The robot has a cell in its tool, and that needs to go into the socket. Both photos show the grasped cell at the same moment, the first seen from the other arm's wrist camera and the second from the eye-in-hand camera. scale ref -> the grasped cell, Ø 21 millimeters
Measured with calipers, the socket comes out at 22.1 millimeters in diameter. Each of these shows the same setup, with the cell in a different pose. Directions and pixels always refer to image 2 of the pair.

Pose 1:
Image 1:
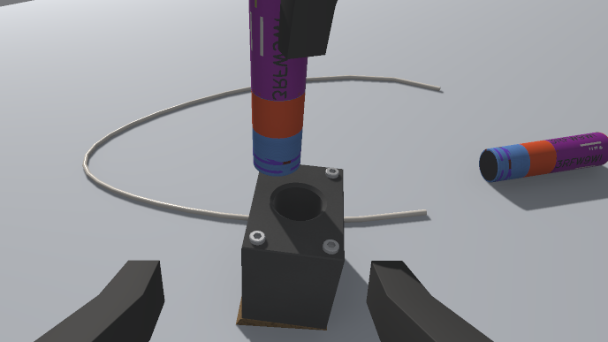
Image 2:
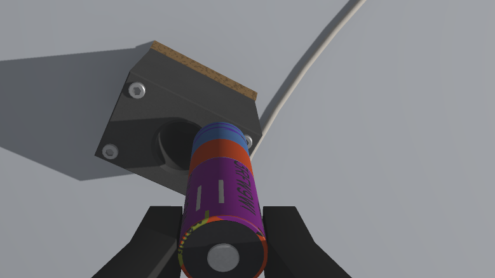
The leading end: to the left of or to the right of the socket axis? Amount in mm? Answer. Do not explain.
Right, 15 mm

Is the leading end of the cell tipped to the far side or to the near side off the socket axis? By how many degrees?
Far side, 2 deg

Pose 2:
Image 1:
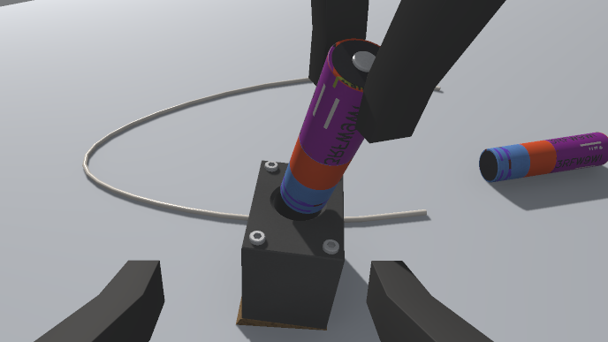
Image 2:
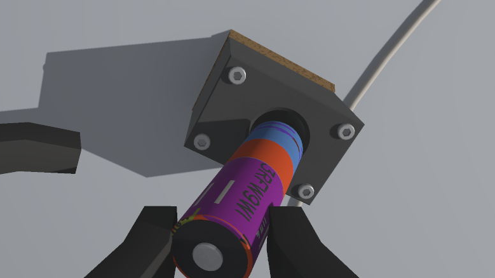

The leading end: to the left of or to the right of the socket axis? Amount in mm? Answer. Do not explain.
Left, 2 mm

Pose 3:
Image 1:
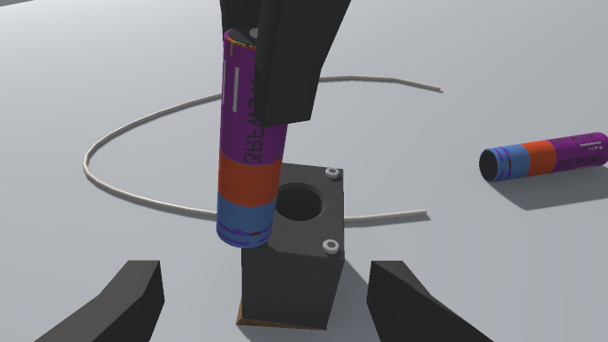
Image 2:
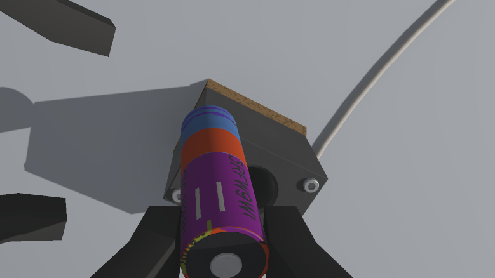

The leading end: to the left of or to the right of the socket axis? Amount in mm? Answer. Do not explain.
Left, 14 mm

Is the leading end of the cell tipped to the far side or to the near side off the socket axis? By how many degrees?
Near side, 6 deg
